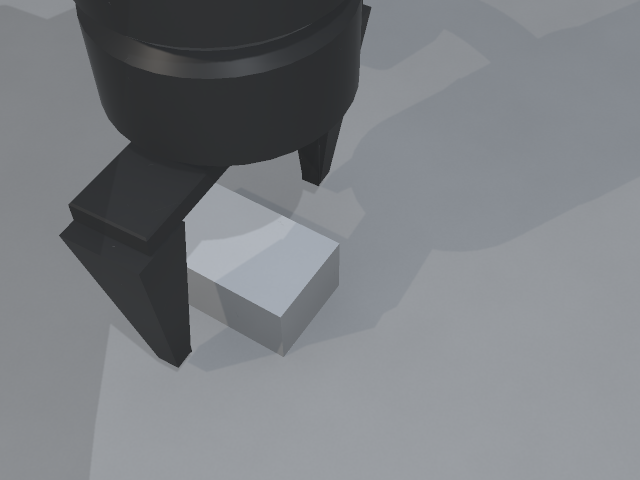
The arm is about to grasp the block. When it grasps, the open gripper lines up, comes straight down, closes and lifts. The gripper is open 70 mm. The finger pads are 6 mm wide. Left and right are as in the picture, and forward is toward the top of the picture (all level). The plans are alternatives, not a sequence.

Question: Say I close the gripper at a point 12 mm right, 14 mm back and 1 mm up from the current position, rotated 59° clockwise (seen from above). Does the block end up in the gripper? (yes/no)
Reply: no

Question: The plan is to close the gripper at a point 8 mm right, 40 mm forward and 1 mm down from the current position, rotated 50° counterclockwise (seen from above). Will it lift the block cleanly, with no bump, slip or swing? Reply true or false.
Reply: false

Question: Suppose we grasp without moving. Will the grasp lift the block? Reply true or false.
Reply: true

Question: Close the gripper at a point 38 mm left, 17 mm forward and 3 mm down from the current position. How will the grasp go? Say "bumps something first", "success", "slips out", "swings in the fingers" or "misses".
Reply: misses

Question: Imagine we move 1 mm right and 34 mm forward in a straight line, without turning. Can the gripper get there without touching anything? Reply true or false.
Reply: false

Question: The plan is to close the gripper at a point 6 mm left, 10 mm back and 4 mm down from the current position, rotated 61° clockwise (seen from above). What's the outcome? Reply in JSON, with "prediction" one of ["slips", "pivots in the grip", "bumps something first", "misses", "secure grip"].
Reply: {"prediction": "slips"}

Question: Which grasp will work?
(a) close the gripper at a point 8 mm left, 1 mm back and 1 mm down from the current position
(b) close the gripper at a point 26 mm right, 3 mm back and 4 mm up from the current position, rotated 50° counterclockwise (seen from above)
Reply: (a)

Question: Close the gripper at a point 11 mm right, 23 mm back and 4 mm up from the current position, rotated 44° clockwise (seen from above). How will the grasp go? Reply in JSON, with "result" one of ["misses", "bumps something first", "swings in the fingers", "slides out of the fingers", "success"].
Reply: {"result": "slides out of the fingers"}
